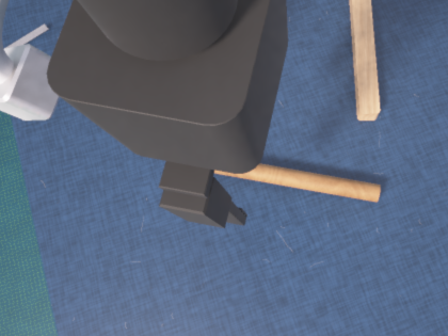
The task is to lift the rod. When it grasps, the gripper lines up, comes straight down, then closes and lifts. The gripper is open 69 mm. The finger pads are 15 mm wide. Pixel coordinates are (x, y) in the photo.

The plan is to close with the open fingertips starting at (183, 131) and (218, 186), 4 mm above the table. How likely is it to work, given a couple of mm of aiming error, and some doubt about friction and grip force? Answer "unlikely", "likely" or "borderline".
borderline
